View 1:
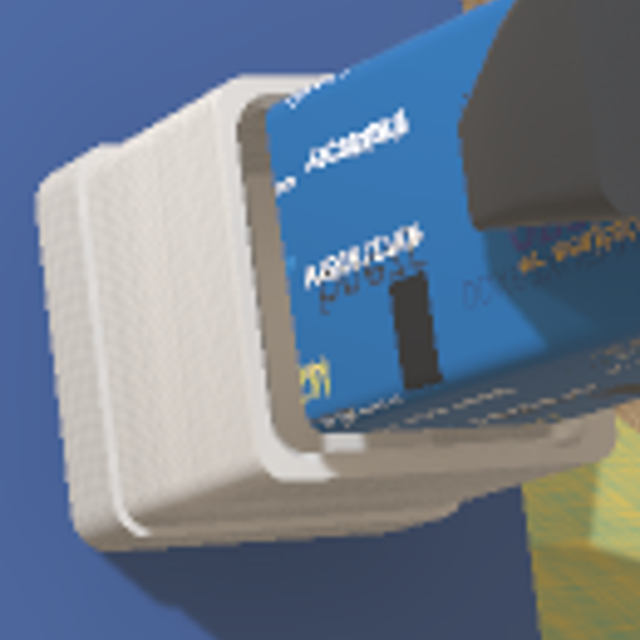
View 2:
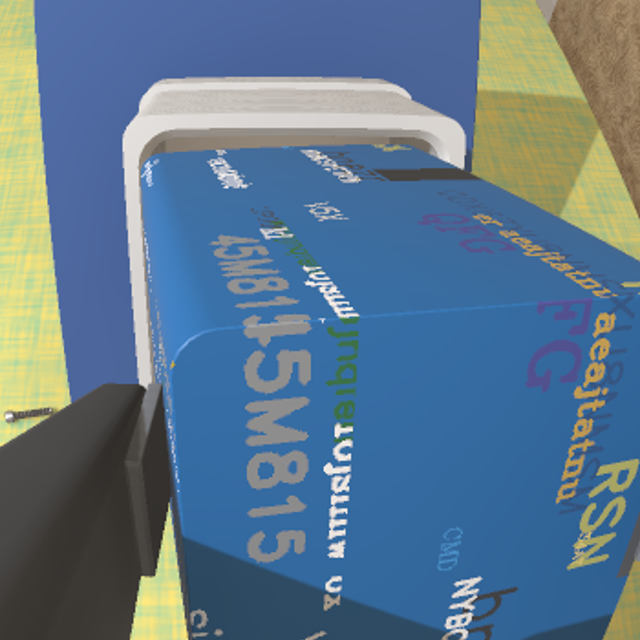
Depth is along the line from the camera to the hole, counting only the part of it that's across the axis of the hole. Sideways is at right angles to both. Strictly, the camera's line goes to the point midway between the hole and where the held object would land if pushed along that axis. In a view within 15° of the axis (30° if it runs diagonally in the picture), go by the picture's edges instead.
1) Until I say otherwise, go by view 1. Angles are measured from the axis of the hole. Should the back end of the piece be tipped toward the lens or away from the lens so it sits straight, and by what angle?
Toward the lens, 7°
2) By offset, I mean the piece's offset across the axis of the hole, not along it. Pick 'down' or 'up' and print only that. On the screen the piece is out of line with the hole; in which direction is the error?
up
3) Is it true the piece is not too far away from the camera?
Yes
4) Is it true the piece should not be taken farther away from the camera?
No
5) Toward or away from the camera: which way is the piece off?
Toward the camera
